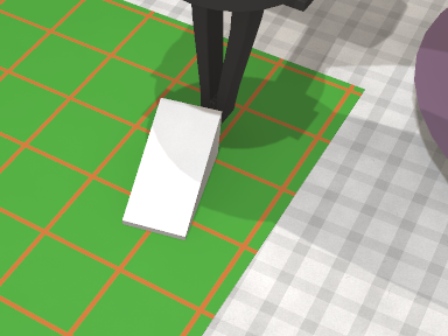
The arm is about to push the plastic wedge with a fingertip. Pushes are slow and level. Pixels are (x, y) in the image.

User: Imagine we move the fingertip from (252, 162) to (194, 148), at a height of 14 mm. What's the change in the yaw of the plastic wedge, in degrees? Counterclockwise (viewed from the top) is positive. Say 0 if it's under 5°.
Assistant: 17
